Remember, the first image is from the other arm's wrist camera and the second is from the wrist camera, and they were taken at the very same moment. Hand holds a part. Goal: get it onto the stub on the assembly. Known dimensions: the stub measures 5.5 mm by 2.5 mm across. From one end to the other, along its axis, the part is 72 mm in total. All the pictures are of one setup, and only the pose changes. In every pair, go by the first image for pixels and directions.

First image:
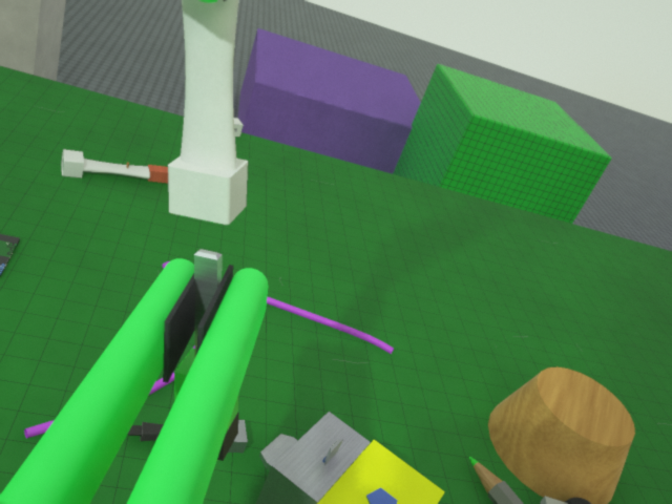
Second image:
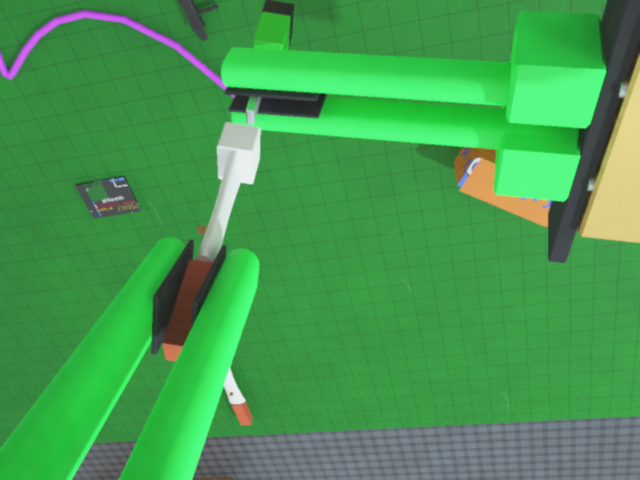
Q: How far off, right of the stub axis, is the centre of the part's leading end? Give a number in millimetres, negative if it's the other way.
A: 0
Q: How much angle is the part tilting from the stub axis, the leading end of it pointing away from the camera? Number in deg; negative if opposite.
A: 0
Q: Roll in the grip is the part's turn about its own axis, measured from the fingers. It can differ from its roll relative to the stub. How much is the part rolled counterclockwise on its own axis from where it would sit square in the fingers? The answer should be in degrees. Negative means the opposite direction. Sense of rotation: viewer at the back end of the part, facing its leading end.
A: 0
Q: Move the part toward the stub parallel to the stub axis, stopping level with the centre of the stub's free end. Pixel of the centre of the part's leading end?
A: (208, 252)
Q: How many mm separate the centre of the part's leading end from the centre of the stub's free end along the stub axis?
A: 10 mm

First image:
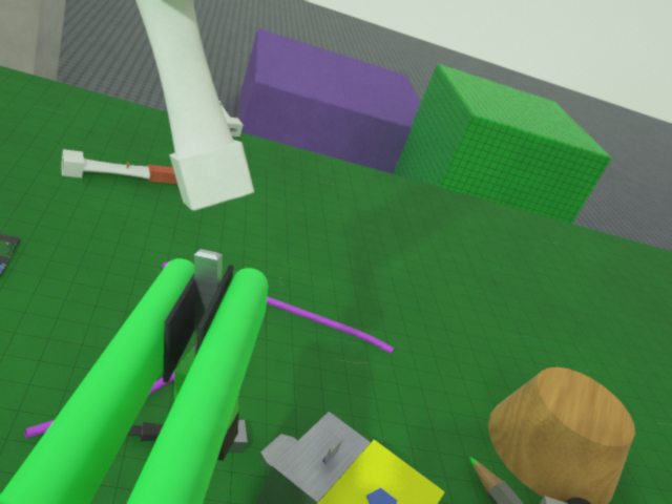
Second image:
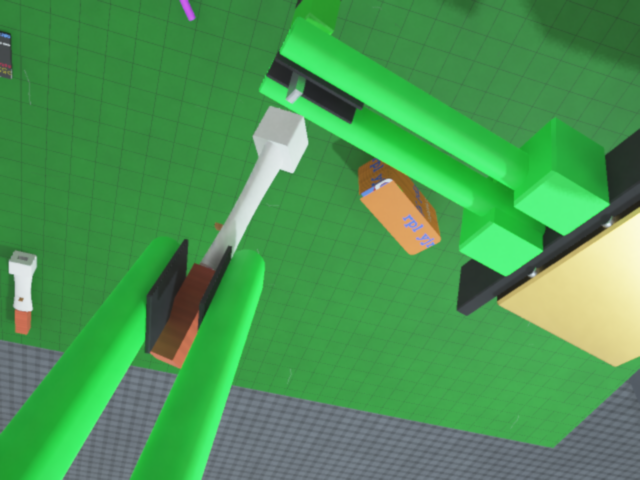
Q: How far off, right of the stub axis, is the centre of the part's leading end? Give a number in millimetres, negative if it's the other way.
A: 2
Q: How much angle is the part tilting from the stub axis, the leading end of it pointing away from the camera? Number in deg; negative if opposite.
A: -12
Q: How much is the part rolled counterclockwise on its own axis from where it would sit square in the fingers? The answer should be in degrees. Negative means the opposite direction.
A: 9
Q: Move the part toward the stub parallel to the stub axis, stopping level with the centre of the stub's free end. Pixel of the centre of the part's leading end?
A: (217, 254)
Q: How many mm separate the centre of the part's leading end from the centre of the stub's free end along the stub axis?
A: 14 mm

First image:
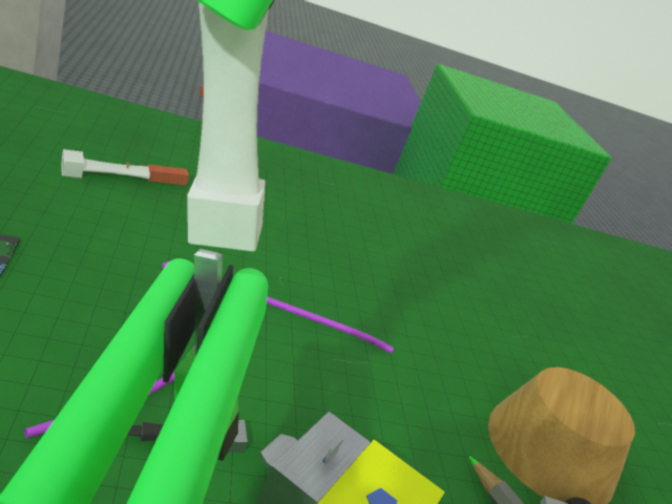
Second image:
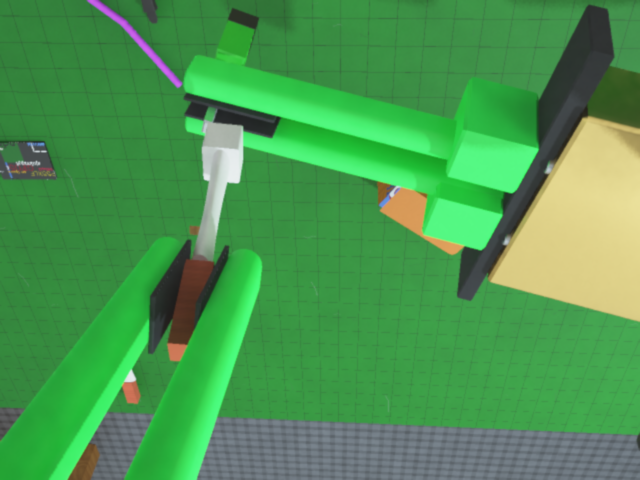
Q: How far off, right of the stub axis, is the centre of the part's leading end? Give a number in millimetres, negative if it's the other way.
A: 4
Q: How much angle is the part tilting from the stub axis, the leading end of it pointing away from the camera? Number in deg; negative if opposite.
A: 5
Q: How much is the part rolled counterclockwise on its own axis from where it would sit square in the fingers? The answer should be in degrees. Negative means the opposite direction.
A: 0
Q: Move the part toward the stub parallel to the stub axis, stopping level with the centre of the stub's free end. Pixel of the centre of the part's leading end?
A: (225, 274)
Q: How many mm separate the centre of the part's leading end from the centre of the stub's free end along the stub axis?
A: 10 mm

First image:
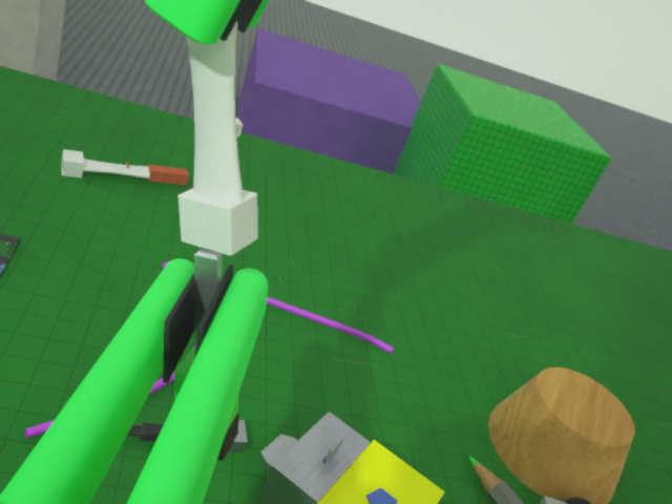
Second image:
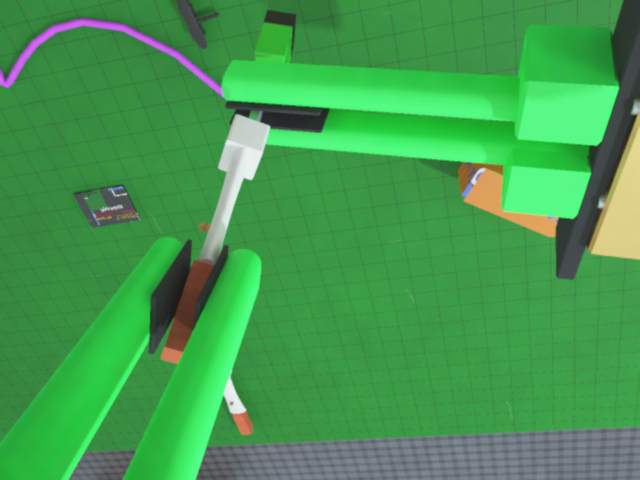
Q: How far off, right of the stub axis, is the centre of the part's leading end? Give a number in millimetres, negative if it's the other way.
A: 3
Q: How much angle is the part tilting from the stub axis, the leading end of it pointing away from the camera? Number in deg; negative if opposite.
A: -3
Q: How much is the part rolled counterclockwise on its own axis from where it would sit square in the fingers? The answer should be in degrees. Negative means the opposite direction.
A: -14
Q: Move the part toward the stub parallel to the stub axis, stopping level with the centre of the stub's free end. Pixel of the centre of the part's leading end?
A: (219, 254)
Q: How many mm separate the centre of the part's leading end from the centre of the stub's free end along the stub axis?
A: 4 mm

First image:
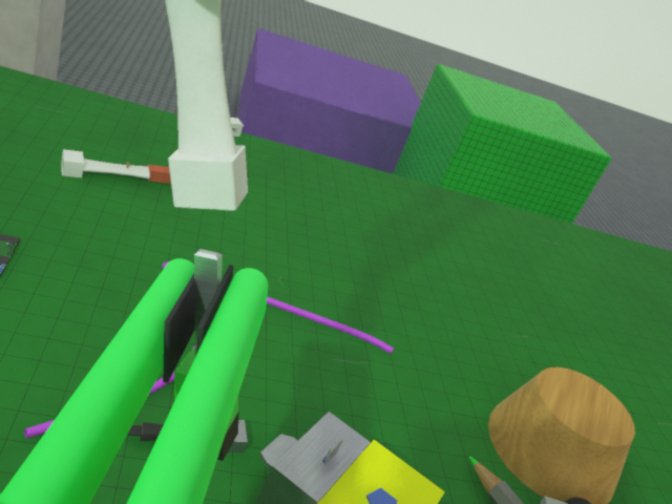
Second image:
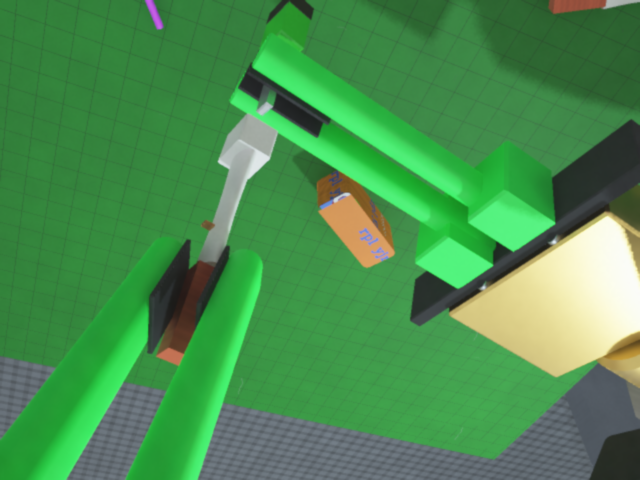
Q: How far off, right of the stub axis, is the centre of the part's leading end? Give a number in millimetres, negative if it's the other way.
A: 1
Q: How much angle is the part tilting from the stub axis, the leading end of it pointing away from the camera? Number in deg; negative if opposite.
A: -2
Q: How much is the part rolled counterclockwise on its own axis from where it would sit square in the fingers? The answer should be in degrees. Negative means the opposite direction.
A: -30
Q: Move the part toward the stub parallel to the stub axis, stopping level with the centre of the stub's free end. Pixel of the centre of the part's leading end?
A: (211, 249)
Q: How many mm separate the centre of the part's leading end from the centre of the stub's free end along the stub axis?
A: 12 mm

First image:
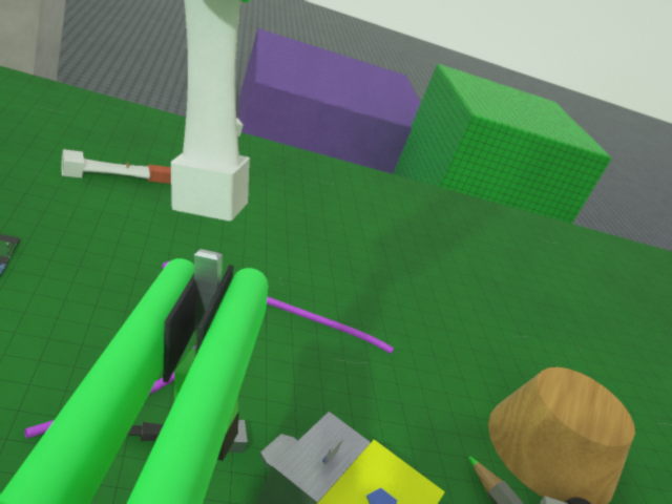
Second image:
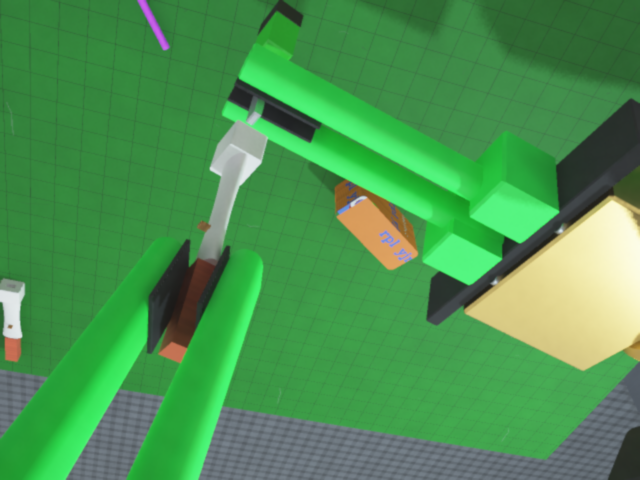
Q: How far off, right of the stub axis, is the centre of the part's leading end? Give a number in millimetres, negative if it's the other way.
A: 0
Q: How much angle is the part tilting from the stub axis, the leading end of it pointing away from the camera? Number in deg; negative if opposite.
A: 0
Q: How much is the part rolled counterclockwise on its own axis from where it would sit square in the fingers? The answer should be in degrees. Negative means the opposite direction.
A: -29
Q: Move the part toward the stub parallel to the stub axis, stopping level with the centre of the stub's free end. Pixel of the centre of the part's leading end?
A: (210, 249)
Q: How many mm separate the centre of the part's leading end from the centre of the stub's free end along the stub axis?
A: 11 mm
